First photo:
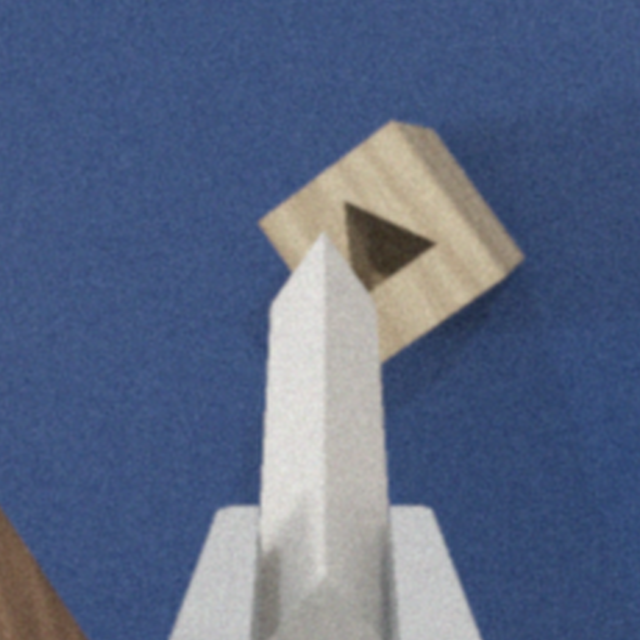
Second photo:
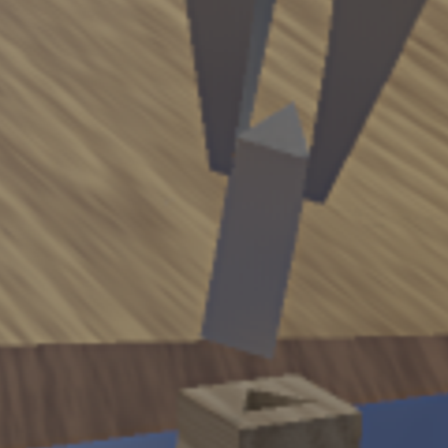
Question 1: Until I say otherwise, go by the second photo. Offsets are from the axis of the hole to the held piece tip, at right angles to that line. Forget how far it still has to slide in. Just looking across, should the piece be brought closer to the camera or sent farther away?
farther away

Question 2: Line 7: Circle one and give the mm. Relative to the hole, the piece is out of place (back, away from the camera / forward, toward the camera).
Forward, toward the camera, 2 mm

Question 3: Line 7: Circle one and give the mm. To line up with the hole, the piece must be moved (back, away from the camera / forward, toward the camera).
Back, away from the camera, 2 mm

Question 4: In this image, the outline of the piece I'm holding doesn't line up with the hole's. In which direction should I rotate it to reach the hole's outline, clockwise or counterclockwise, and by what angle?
Counterclockwise, 40.1°.

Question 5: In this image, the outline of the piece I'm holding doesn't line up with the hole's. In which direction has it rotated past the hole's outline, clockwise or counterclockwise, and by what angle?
Clockwise, 40.1°.

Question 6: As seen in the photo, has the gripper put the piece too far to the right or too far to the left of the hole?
It has put it too far to the left.

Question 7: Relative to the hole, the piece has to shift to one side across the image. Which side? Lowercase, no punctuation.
right

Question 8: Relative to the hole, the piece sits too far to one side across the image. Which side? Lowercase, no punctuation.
left

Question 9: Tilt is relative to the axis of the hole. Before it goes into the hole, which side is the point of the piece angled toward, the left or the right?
It's angled toward the left.

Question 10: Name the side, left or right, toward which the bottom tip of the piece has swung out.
left

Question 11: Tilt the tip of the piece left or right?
Right

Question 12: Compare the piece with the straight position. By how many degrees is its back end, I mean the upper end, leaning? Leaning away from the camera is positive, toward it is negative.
-34.4°

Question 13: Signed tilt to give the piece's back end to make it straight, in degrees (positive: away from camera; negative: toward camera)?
+34.4°

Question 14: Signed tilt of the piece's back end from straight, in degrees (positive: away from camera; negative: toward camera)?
-34.4°
